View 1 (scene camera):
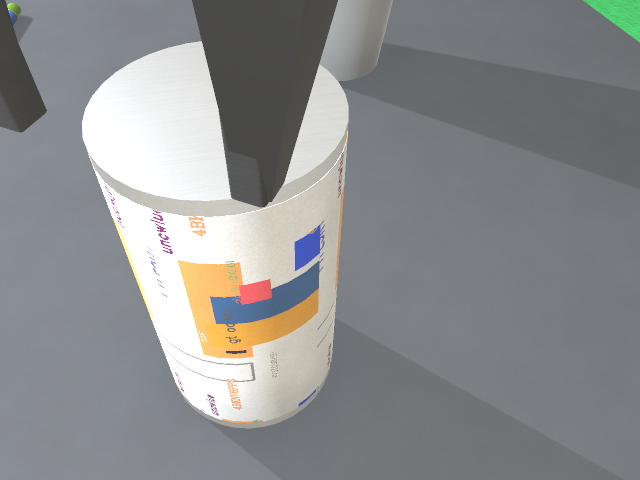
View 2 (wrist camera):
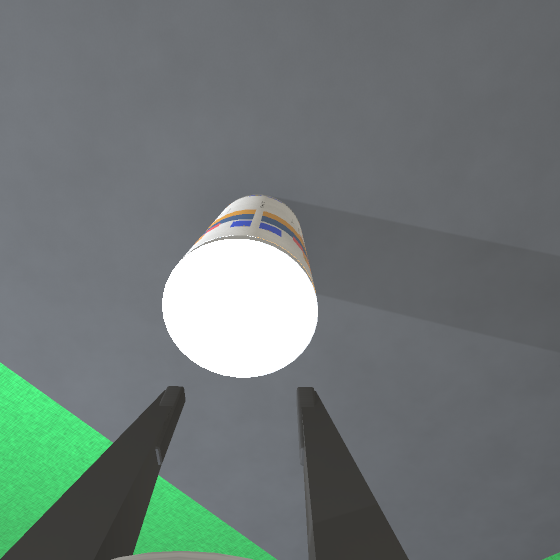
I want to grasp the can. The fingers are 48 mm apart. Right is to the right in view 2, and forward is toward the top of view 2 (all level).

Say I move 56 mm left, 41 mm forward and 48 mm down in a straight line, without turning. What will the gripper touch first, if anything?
The can
